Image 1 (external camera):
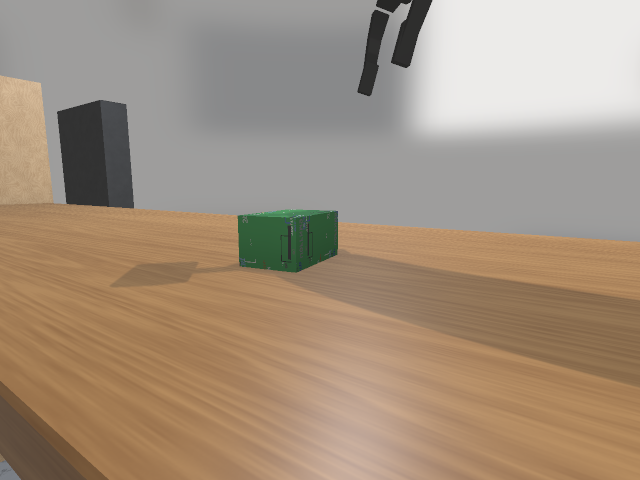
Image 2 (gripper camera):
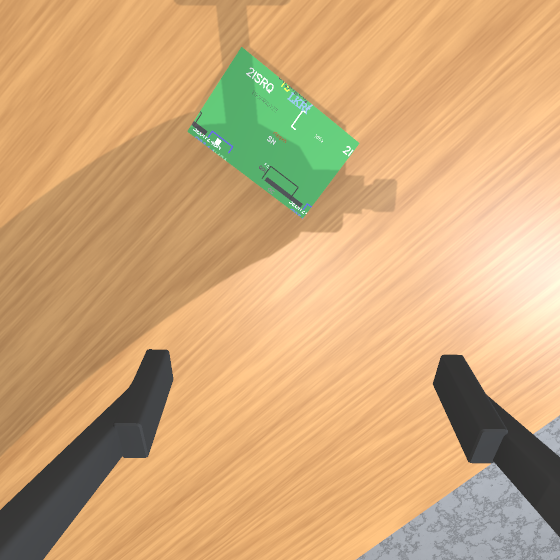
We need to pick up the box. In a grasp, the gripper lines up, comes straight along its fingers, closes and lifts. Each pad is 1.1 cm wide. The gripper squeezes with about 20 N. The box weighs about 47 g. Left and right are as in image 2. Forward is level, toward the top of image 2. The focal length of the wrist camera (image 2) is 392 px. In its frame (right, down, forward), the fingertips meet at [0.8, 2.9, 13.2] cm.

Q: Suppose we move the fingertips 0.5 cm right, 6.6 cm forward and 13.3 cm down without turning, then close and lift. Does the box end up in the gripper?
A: No.

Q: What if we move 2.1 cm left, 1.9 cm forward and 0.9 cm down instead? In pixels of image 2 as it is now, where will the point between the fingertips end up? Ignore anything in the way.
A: [243, 305]

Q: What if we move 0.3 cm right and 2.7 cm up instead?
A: [322, 414]

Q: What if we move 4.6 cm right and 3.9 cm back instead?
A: [430, 463]

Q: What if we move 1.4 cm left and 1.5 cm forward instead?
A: [262, 326]
